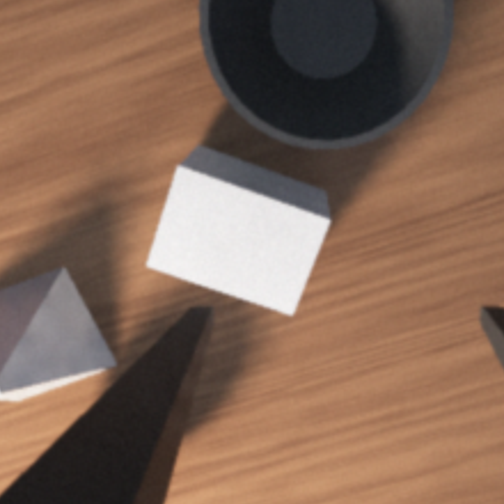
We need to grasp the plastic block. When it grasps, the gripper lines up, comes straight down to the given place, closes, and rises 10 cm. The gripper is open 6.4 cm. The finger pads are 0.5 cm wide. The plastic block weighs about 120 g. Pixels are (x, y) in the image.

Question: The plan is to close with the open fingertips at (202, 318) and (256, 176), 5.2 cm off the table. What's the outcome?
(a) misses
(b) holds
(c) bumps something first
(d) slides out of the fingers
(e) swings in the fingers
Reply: a
